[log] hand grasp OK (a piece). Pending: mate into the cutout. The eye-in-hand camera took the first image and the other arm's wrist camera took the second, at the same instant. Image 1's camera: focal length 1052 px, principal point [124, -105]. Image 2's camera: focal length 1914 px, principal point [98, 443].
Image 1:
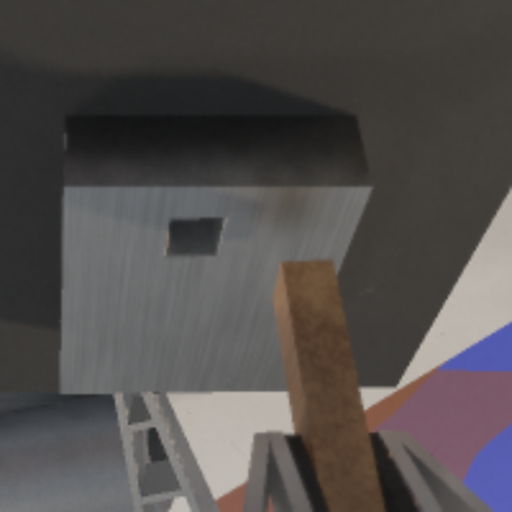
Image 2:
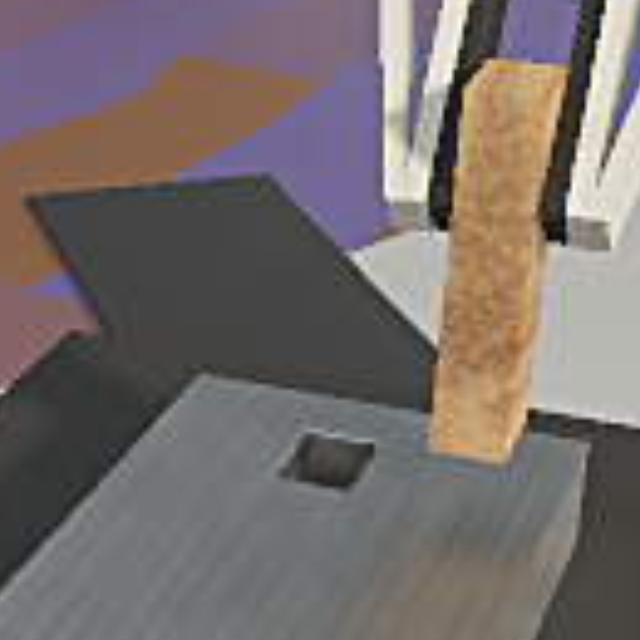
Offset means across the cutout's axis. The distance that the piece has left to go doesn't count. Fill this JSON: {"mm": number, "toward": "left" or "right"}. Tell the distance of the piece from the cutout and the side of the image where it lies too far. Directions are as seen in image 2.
{"mm": 11.9, "toward": "right"}

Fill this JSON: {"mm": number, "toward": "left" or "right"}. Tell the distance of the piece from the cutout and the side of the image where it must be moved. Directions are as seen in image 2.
{"mm": 11.9, "toward": "left"}

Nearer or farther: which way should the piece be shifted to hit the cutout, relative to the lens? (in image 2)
Farther
